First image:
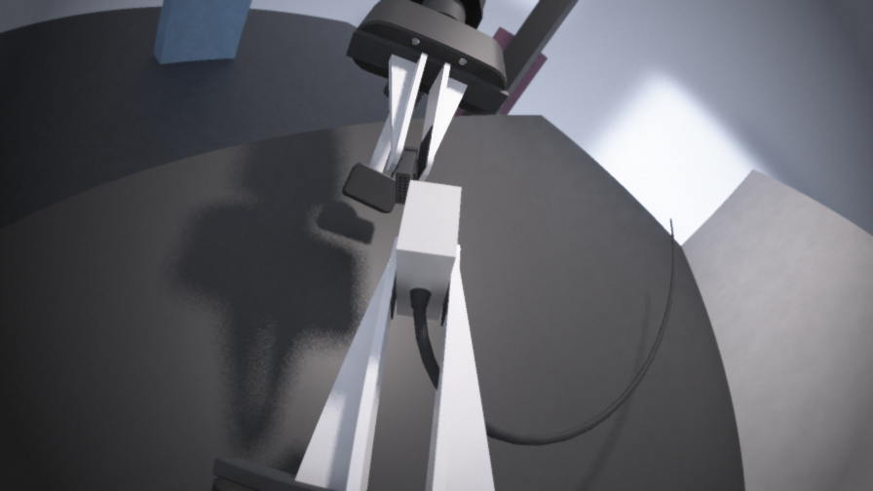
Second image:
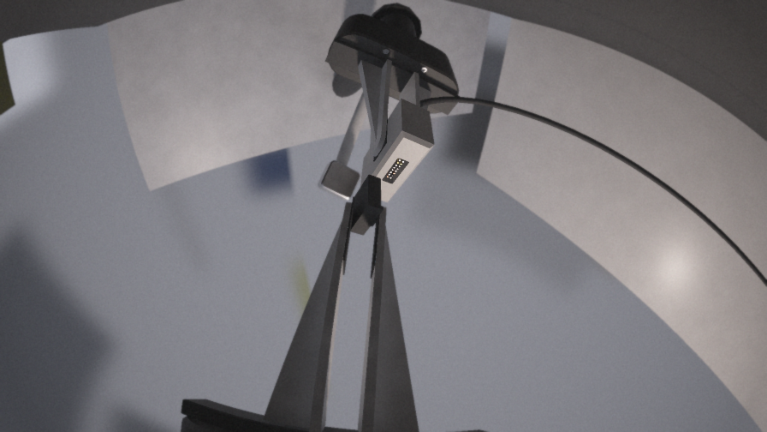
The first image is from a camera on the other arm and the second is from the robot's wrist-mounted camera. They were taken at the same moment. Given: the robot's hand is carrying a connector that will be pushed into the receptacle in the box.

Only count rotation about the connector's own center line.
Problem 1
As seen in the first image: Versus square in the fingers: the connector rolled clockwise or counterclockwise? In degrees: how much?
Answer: 20 deg counterclockwise
